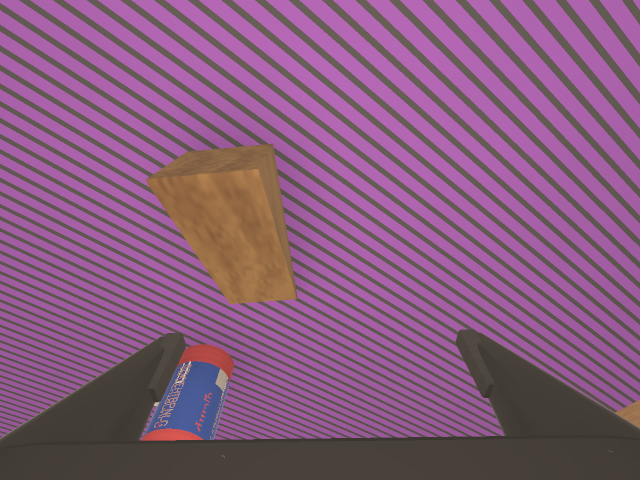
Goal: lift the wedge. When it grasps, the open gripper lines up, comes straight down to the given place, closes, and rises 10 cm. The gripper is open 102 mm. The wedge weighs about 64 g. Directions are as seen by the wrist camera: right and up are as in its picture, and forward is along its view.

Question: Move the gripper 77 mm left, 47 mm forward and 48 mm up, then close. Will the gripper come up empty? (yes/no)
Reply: yes
